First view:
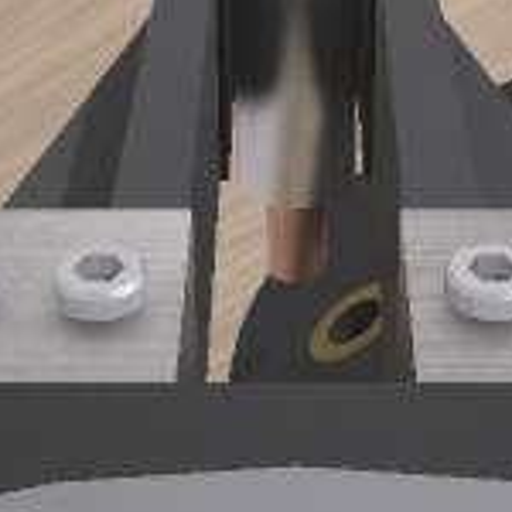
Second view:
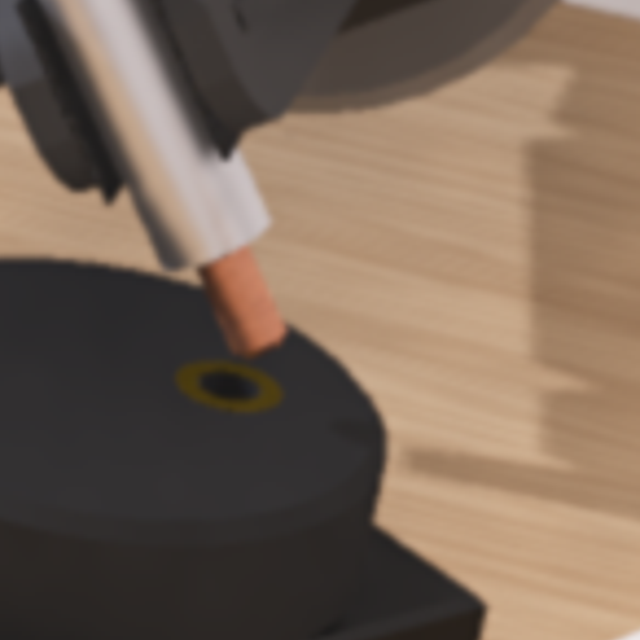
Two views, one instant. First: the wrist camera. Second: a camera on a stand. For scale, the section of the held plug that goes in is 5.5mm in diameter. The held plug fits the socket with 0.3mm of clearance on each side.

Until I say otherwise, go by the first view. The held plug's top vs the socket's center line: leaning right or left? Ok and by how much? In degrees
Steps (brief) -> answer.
Lower end at [296, 273]
20 mm back along its center line: [296, 90]
If it were straight, that would be at [173, 116]
The difference has a component of 111.8 px right
At about 10.99 px/mm, that's 111.8 / 10.99 = 10.2 mm
Its top leans asin(10.2 / 20) = 31° that way, so its lower end points left
So: right, 31°

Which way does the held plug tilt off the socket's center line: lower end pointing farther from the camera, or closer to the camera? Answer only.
farther

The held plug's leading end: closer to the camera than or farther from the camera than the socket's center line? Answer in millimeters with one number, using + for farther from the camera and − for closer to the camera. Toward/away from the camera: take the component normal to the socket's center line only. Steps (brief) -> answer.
The first view: lower end at [296, 273], socket at [354, 321]
The second view: lower end at [262, 347], socket at [229, 386]
Let g be the gap along the axis, d the offset away from the first view's camera, and s the offset to the right in the first view
s ≈ -1.5 mm
In the first view it looks 7.0 mm out along the axis: 0.89 g + 0.45 d = 7.0
In the second view it looks 4.2 mm out along the axis: 0.9 g - 0.42 d - 0.12 s = 4.2
Solving: g = 6.1 mm, d = 3.5 mm
So: 3.5
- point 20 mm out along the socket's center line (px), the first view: [232, 165]
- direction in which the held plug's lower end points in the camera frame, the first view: [0.00, 0.89, 0.45]
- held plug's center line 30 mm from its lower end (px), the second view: [133, 61]
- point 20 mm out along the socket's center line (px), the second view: [265, 196]
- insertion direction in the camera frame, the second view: [-0.17, 0.91, 0.38]
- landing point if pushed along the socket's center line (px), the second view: [251, 405]
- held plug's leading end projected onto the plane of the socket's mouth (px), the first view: [331, 318]
